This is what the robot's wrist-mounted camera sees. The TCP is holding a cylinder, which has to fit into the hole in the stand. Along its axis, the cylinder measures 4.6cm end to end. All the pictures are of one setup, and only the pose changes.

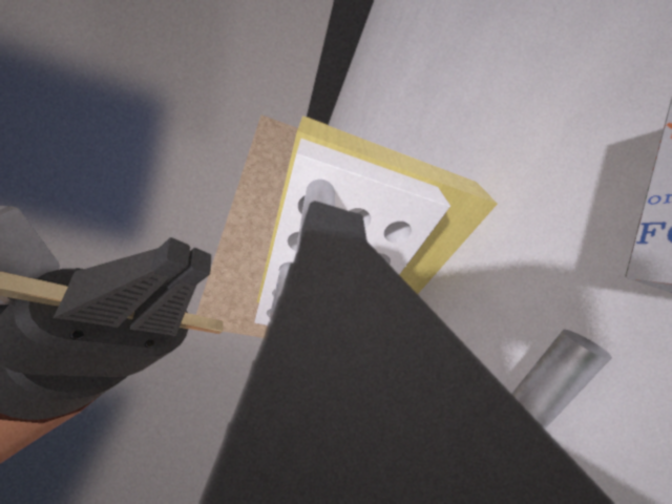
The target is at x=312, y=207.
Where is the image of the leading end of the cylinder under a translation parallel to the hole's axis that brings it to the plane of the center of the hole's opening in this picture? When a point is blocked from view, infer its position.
x=320, y=192

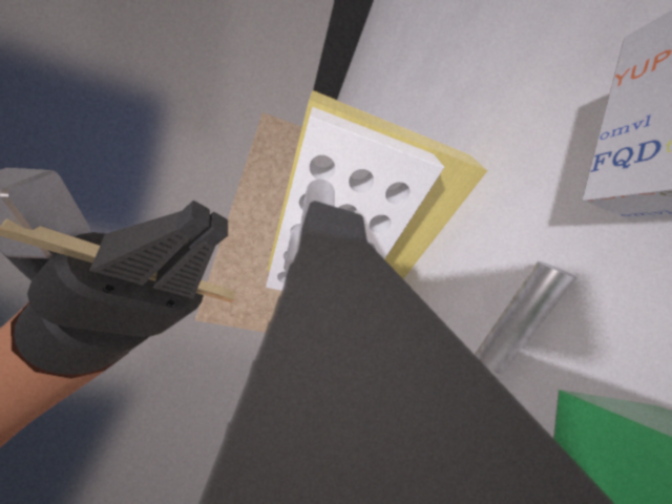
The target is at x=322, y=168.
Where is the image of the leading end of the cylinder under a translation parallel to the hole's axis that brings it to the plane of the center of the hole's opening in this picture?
x=322, y=168

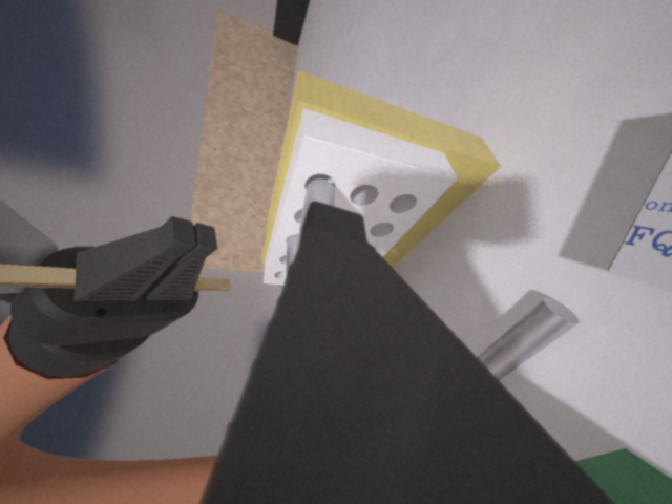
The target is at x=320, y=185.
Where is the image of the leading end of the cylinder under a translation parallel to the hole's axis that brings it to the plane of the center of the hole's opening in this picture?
x=319, y=185

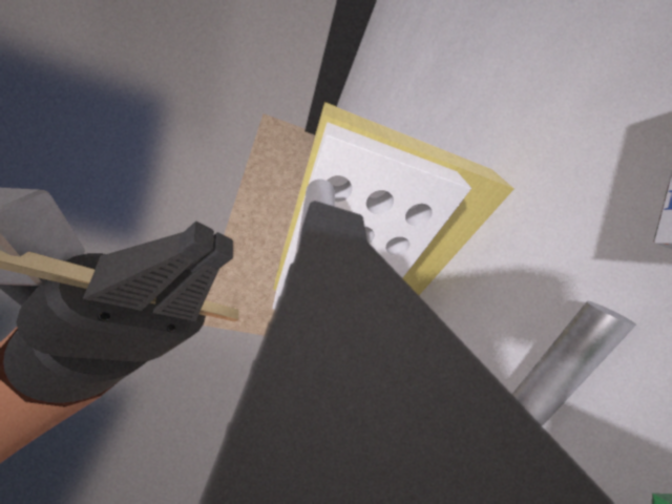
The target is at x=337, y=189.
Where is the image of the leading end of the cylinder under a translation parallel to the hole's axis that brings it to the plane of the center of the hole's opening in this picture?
x=321, y=183

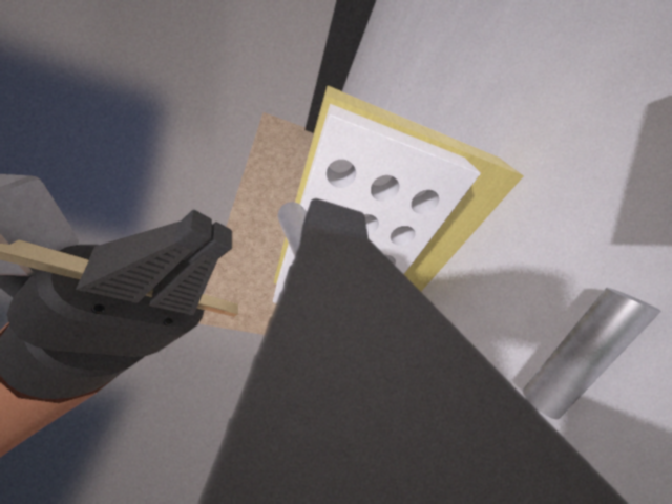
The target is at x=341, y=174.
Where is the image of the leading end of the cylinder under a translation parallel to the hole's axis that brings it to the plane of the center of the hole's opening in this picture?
x=295, y=202

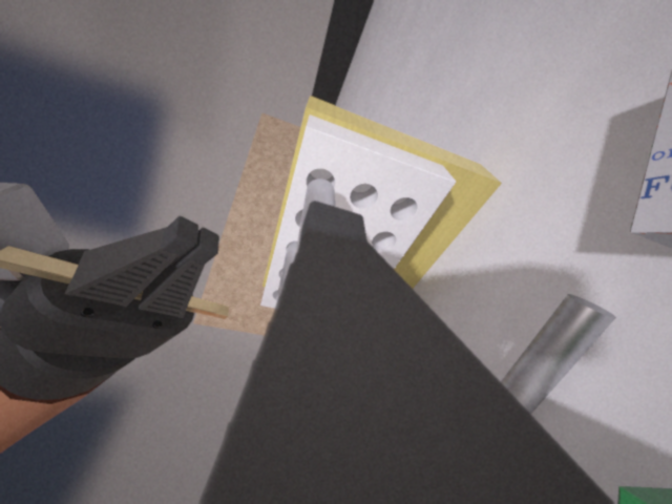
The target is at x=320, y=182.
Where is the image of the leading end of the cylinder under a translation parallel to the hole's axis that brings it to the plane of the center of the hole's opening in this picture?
x=321, y=182

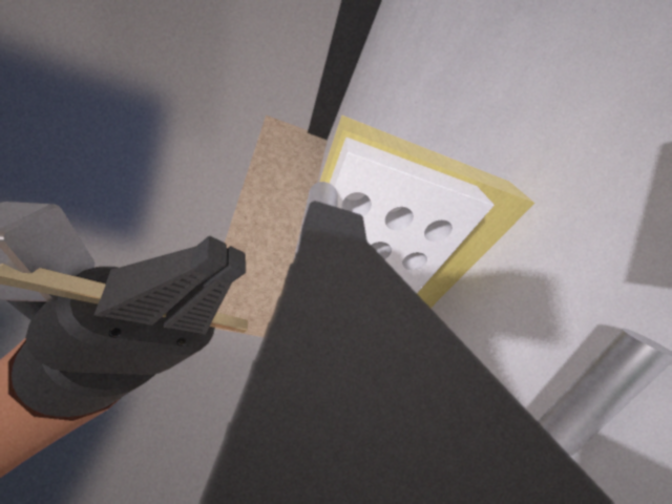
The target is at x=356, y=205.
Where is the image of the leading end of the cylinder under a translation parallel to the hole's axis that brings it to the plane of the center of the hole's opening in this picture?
x=323, y=194

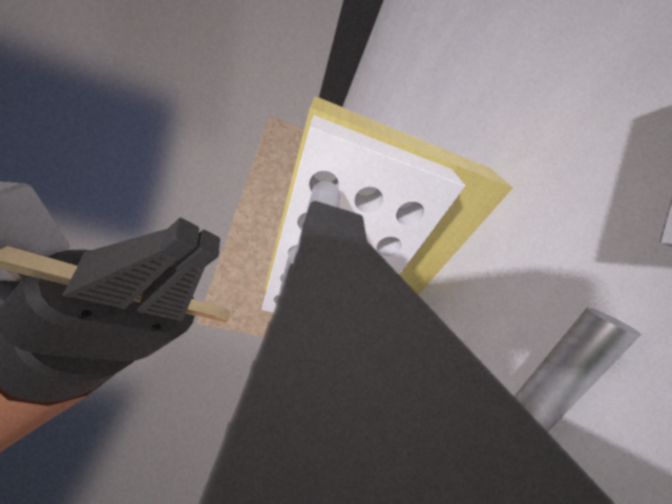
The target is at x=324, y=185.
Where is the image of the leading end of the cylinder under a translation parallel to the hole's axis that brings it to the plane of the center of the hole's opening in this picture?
x=326, y=189
